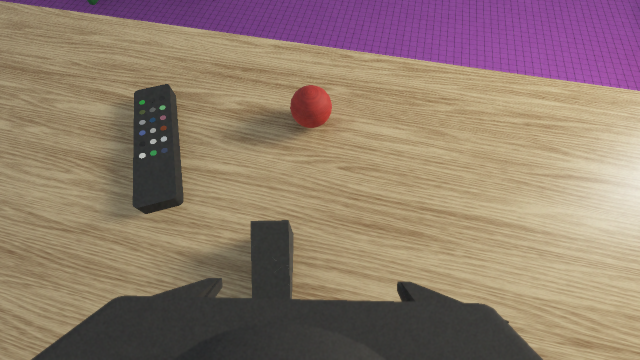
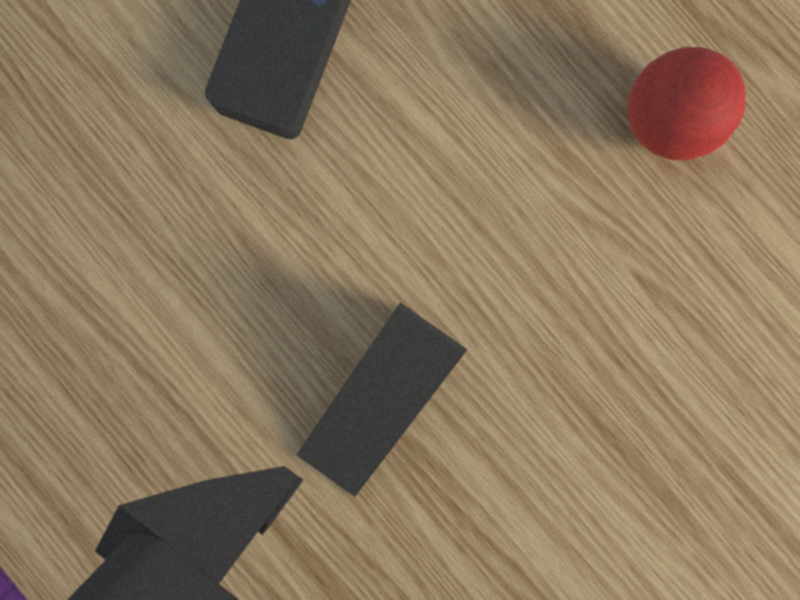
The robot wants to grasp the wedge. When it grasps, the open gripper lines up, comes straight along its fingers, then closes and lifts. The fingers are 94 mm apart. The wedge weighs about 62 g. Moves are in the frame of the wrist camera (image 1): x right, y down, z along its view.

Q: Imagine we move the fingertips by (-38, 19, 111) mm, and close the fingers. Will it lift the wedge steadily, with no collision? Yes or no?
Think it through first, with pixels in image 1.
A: Open fingertips: (221, 260) and (323, 262)
Their height above the table: 18 mm
Way in: clear.
The fingers overlap it by 11 mm from their tips.
Width at the pads: 33 mm
Once gripped, the pads press on it head-on.
Weight: about 62 g
Center of mass: (273, 261)
The pads can hold that.
Answer: Yes
